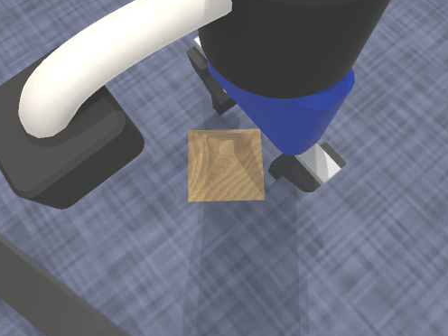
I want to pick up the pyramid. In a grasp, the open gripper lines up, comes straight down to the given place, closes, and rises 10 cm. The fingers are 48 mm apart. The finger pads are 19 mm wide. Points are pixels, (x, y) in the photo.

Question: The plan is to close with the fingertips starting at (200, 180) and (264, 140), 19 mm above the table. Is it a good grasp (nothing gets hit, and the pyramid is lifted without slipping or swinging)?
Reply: No.
